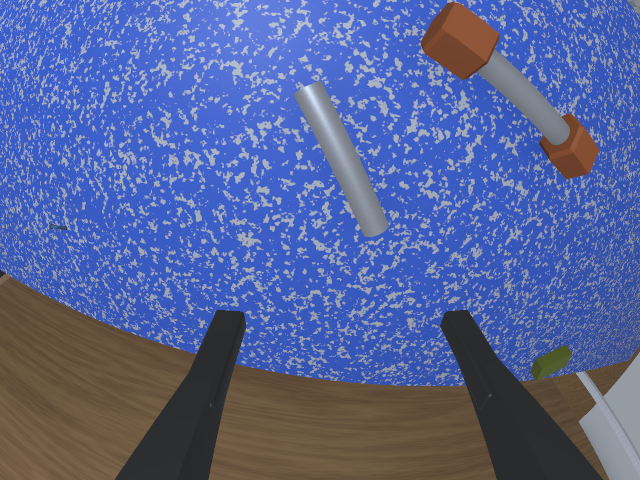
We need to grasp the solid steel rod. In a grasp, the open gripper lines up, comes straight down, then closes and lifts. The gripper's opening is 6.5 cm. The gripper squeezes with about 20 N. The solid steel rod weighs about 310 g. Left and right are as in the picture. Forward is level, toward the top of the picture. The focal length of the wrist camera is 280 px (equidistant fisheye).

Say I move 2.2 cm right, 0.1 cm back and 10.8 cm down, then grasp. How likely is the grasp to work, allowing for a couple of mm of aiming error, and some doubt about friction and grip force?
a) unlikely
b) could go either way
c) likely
a

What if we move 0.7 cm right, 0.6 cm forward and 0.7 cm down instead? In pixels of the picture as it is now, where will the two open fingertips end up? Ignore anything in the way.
(269, 291) and (457, 290)

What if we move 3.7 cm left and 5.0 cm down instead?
(197, 249) and (328, 252)

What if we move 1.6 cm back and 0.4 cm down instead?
(254, 344) and (428, 343)

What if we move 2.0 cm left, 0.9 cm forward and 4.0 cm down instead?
(221, 241) and (369, 244)
